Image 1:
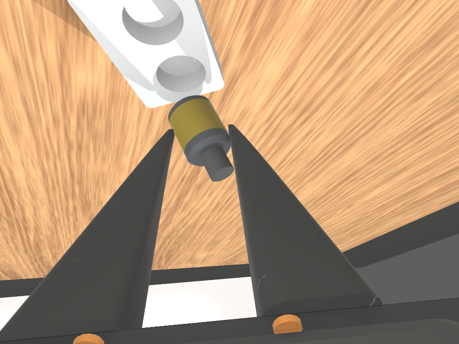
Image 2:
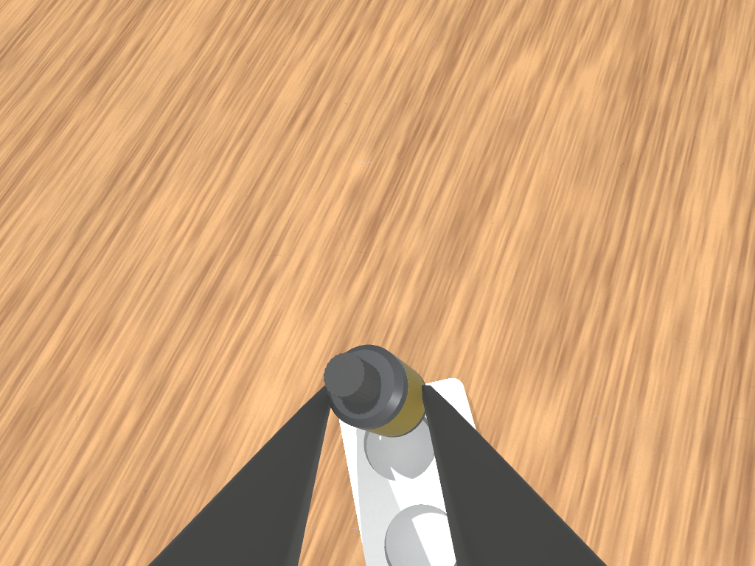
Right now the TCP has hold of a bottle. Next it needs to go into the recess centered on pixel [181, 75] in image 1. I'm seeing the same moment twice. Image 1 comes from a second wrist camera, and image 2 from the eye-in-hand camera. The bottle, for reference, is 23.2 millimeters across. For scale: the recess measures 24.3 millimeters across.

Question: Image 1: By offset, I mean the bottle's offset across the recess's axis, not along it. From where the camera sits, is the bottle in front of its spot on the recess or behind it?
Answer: behind

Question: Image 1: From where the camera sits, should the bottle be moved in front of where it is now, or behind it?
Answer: in front

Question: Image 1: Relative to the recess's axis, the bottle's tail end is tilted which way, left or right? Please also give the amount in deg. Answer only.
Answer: 17° right

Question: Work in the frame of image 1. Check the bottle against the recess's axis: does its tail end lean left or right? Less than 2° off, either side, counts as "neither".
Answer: right
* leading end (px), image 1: (188, 109)
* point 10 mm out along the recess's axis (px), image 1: (183, 90)
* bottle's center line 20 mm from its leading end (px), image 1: (204, 139)
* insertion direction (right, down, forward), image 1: [-0.14, -0.88, 0.46]
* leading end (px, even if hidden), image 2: (395, 401)
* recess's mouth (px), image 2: (399, 442)
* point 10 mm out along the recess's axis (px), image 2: (399, 439)
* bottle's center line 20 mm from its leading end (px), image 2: (373, 389)
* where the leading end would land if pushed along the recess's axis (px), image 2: (396, 407)
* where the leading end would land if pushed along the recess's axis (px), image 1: (186, 91)
